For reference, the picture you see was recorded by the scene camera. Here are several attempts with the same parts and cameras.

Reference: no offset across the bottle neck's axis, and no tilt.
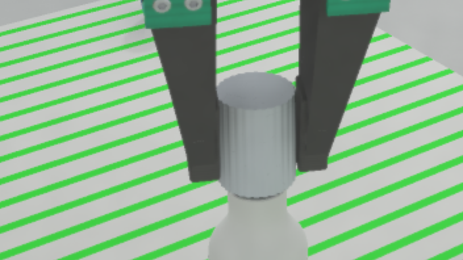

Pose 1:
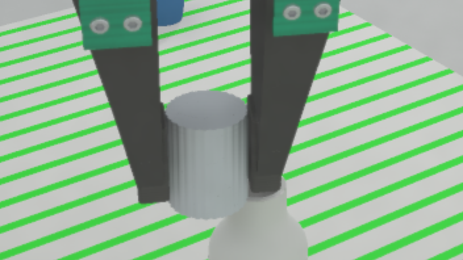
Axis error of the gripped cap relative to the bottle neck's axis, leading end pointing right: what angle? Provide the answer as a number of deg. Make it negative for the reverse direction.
-1.4
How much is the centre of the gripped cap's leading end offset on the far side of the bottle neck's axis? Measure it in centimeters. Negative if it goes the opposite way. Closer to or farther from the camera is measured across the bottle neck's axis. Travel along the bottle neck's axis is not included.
-0.93
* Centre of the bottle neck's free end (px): (257, 184)

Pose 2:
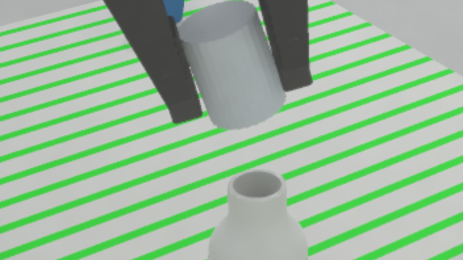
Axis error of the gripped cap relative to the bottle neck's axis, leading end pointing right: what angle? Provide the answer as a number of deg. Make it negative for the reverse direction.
16.4
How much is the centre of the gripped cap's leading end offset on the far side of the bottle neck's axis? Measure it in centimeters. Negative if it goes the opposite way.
0.13
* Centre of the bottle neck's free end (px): (257, 184)

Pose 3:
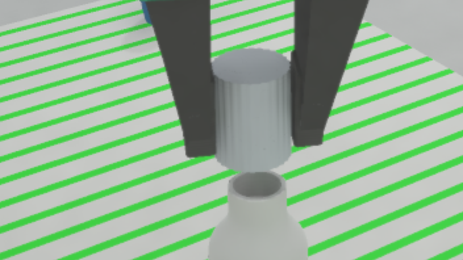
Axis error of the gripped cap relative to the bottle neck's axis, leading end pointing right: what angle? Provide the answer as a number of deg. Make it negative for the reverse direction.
0.4
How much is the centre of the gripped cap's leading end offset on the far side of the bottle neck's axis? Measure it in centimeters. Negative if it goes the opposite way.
0.50
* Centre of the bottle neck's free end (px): (257, 184)
